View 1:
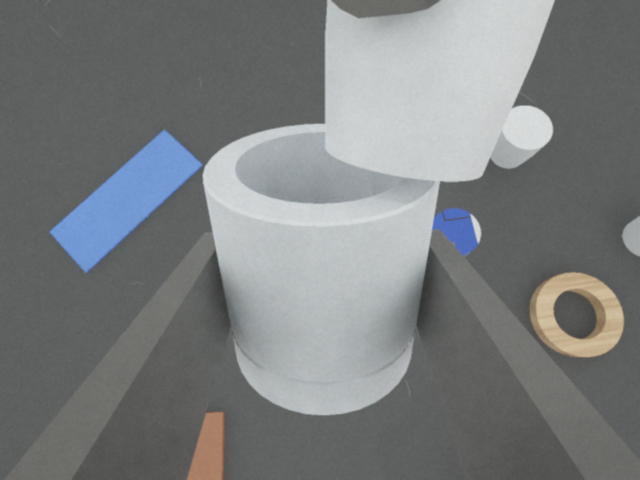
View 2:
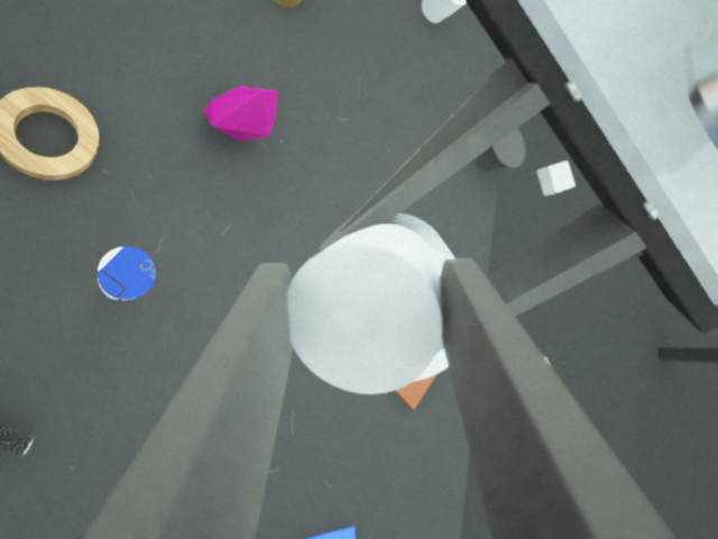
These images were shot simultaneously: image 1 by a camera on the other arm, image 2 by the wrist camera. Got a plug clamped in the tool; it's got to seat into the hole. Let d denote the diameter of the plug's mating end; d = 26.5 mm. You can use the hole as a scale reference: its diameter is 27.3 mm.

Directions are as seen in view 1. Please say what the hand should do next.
Swing the plug's back end 7° left and 11° towards the camera, pivoting on its leading end. Shift the plug 12 mm left and 4 mm away from the camera. Then push it straight in.
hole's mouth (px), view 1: x=321, y=161
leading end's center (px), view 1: x=402, y=157
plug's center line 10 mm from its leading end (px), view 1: x=417, y=85
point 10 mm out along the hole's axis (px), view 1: x=320, y=98
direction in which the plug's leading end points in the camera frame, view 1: [-0.12, 0.90, 0.41]
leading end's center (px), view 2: x=388, y=272
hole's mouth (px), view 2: x=402, y=316
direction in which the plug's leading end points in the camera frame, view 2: [0.23, -0.29, 0.93]
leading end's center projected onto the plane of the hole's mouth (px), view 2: x=387, y=268
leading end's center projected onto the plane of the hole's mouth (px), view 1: x=400, y=173
